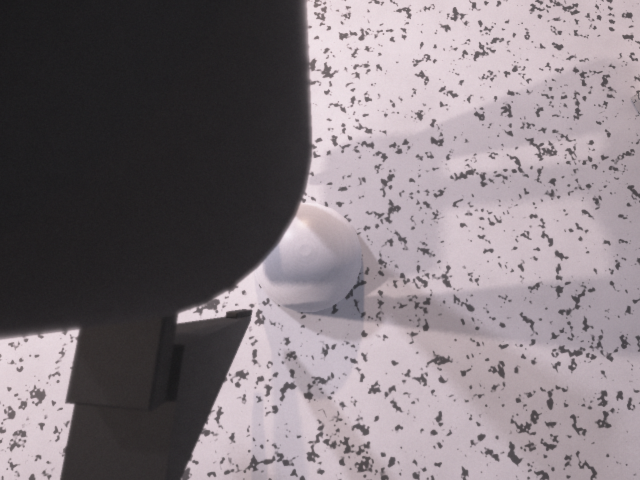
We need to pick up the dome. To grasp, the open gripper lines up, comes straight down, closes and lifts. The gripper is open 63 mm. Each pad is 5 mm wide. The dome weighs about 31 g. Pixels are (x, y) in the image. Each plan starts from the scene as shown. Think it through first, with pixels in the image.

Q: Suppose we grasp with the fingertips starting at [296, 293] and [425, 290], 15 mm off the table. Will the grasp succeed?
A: Way in: a finger hits the dome at [294, 289].
Answer: No.

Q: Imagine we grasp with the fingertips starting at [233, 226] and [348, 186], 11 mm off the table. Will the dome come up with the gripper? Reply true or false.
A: Way in: clear.
The fingers overlap it by 5 mm from their tips.
They only catch its edge, so the first finger pushes it aside.
Answer: false
